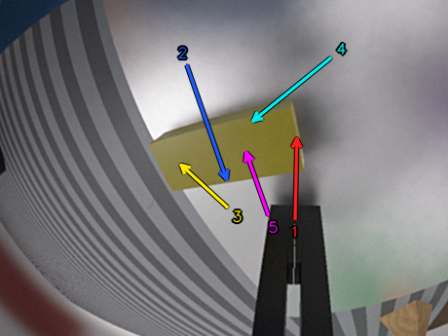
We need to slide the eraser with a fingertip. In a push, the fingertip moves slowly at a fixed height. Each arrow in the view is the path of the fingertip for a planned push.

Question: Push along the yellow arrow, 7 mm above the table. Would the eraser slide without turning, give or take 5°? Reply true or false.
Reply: false
